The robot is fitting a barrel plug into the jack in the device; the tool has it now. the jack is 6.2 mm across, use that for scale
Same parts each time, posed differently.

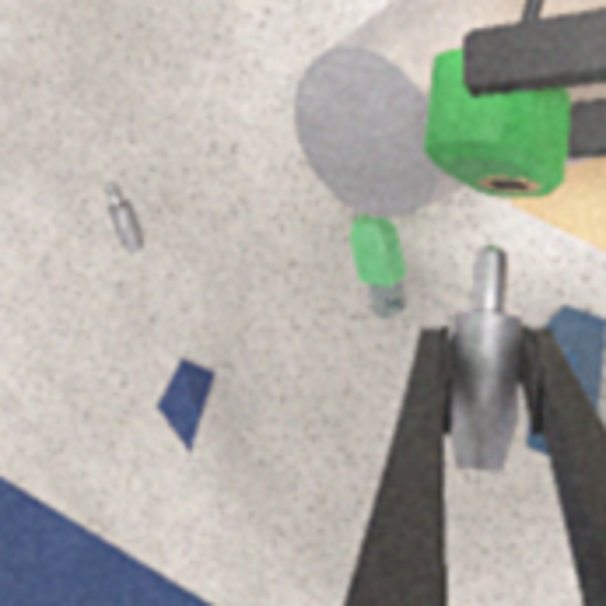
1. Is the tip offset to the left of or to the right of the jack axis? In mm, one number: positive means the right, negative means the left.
-1.9
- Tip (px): [491, 248]

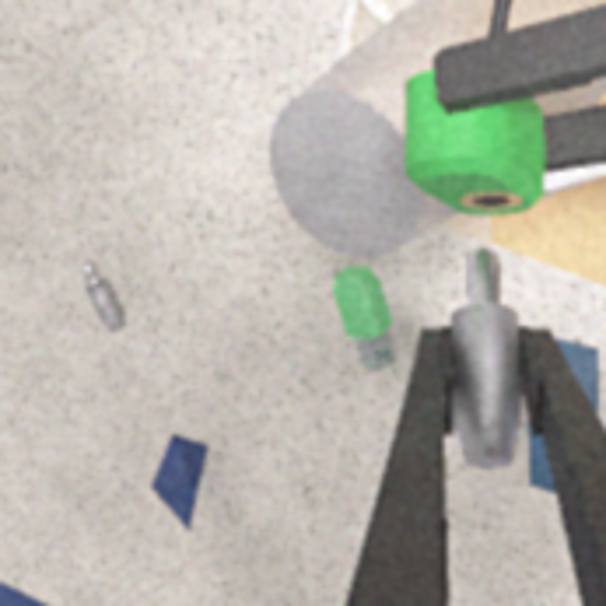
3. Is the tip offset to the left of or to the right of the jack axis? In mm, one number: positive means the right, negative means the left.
-1.5
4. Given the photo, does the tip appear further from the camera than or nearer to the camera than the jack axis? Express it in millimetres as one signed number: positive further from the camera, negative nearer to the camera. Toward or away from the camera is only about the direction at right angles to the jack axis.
7.5
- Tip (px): [482, 251]

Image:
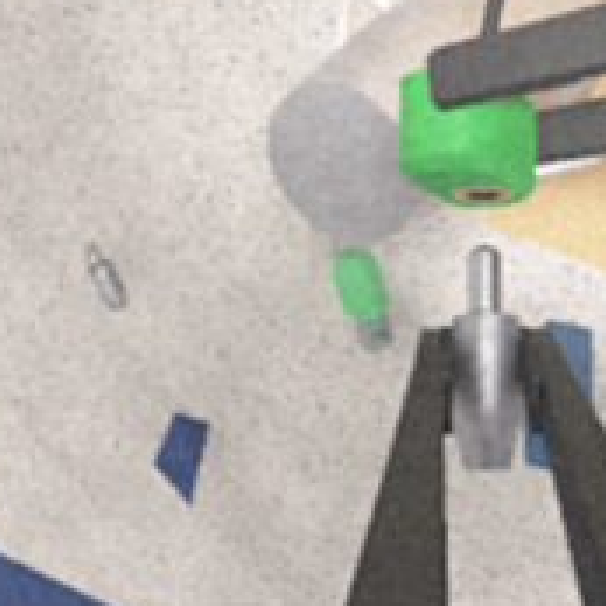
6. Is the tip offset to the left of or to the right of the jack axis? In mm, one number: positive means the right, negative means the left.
0.0
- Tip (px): [484, 248]

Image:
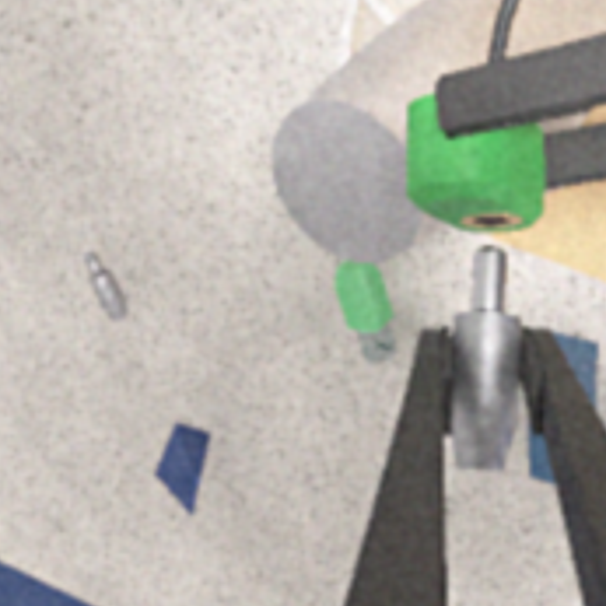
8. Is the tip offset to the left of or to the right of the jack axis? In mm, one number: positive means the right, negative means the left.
-0.1
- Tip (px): [491, 248]

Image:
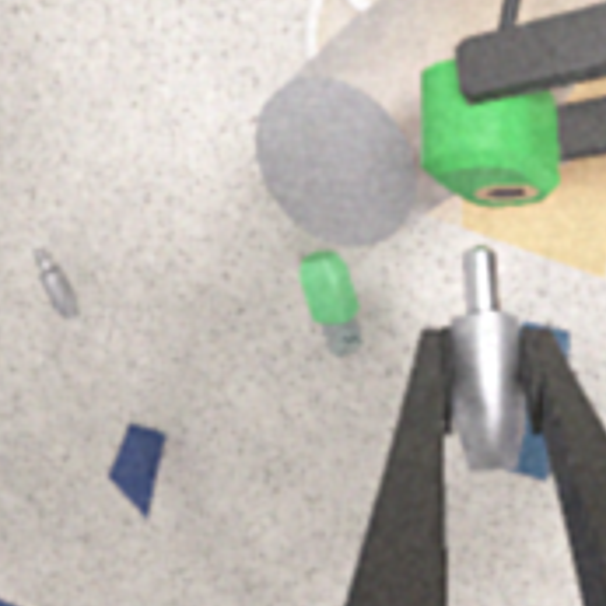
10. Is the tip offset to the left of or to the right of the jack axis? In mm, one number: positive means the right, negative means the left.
-4.6
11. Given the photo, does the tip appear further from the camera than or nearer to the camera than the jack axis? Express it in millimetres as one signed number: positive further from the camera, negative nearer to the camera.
7.2
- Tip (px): [479, 248]

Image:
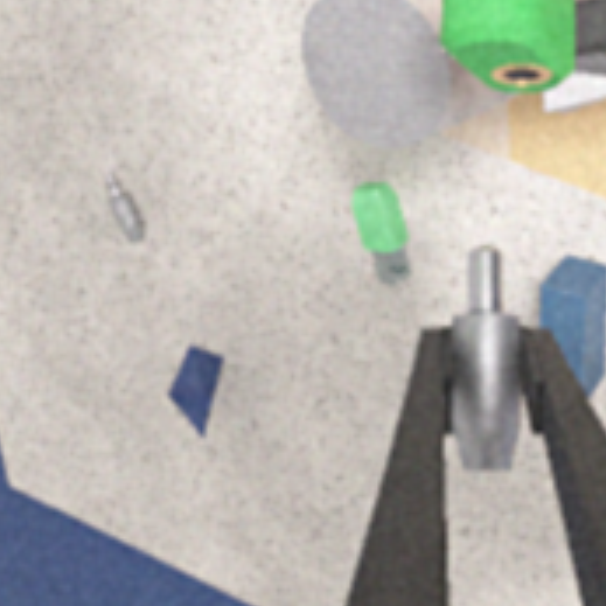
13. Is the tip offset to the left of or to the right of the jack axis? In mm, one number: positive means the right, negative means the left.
-5.5
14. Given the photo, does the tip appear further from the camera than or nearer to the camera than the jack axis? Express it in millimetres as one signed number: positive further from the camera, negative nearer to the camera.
2.7
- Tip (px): [484, 248]

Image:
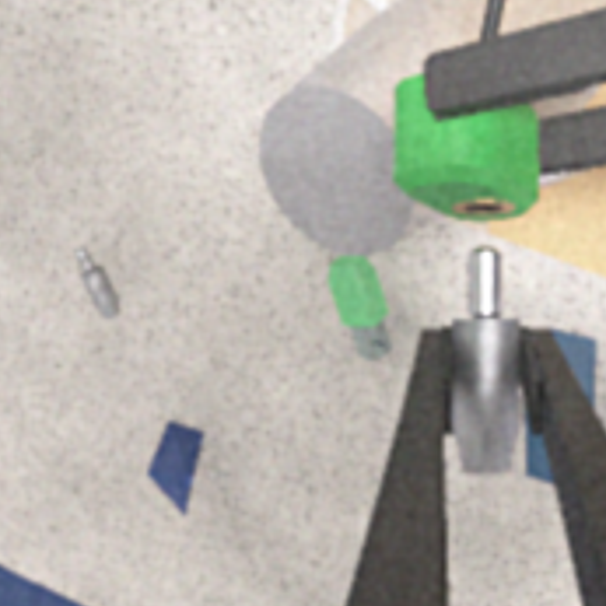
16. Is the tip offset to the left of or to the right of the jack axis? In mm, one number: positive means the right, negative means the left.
0.2
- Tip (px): [485, 248]

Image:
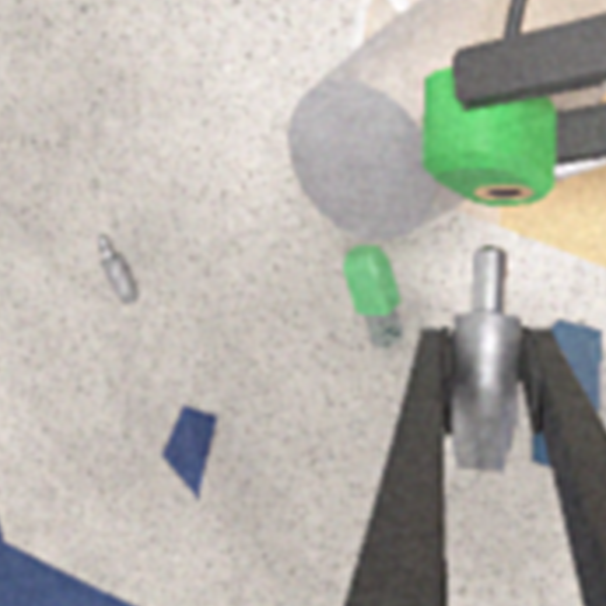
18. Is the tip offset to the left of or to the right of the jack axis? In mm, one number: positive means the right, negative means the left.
-2.1
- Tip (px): [491, 248]
